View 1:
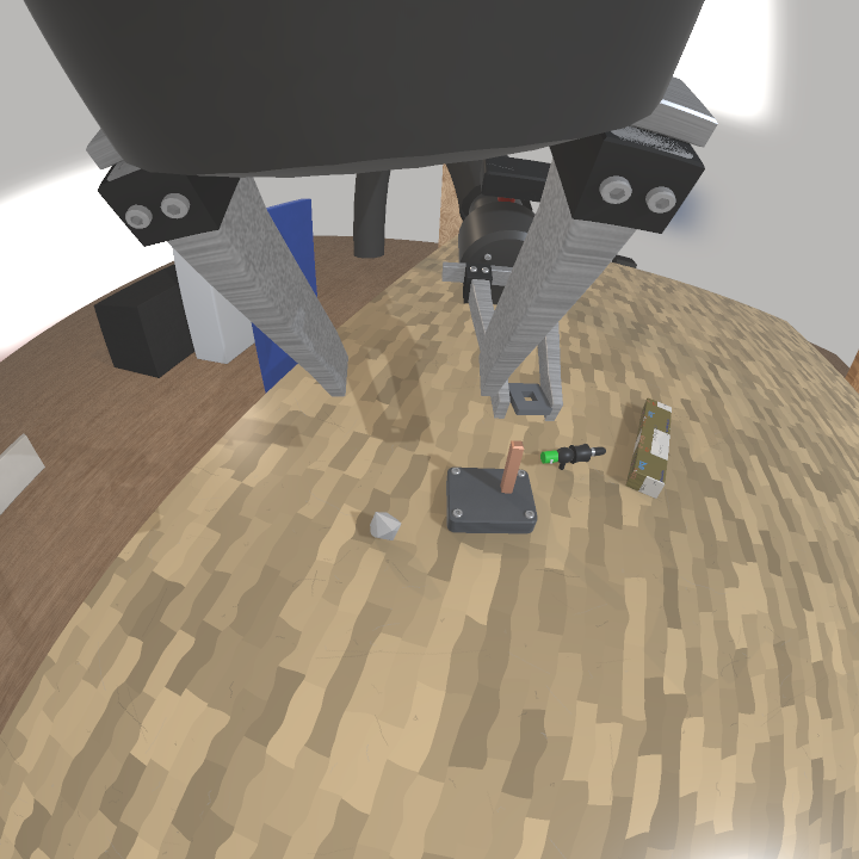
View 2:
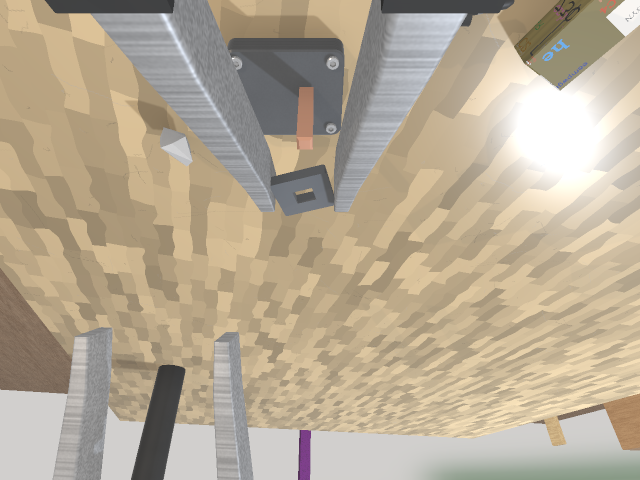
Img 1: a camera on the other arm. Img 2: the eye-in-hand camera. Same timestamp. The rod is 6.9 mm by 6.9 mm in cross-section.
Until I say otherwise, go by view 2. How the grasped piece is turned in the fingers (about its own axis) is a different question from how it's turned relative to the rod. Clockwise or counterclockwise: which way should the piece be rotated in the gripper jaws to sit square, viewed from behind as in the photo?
Clockwise
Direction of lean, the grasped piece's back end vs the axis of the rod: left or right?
right
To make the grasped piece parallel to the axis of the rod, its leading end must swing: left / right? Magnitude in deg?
right, 7.9°
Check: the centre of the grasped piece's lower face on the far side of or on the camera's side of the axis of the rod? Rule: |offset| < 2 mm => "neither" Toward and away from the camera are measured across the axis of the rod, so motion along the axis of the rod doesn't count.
camera's side
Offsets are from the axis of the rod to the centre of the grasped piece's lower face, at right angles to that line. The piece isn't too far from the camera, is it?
No, it isn't.
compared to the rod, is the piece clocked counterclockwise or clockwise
counterclockwise
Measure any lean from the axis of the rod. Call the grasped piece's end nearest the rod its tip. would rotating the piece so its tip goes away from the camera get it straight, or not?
yes
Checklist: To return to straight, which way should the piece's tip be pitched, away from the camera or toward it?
The tip should be pitched 6.6° away from the camera.
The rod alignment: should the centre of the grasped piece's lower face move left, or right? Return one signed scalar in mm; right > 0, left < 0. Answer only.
-0.1
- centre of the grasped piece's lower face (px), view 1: (526, 401)
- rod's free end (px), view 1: (517, 443)
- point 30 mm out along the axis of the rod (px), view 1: (527, 401)
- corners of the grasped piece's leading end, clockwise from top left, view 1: (503, 388), (536, 389), (550, 415), (516, 415)
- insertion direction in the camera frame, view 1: [-0.05, 0.78, 0.63]
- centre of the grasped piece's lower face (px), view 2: (303, 187)
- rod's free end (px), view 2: (304, 145)
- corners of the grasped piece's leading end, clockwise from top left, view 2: (268, 177), (324, 163), (334, 196), (285, 207)
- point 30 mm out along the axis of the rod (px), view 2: (302, 195)
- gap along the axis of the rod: 27.9 mm
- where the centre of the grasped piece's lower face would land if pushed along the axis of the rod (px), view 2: (305, 140)
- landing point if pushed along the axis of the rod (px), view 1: (517, 440)
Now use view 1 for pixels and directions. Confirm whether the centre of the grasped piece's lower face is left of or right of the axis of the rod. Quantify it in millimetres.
left, 0.5 mm
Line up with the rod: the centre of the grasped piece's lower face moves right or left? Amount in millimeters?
right, 0.5 mm
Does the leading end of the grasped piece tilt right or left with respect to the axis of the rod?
left
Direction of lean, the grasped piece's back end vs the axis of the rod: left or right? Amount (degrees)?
right, 9.2°
